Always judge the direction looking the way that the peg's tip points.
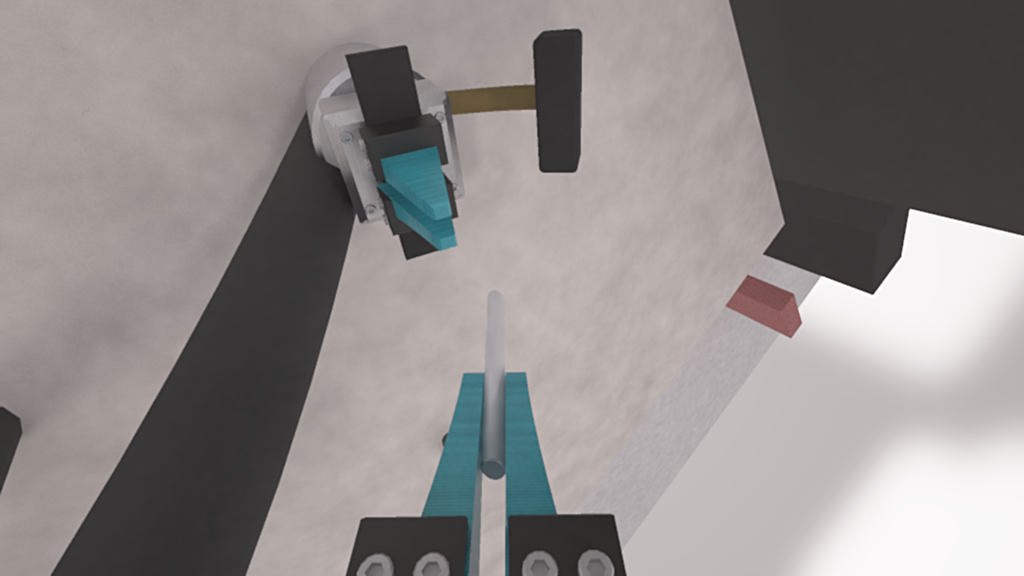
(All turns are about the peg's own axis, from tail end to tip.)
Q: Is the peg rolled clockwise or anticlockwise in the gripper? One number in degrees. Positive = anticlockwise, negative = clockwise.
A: 10
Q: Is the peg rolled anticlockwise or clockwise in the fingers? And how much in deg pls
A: Anticlockwise, 10°
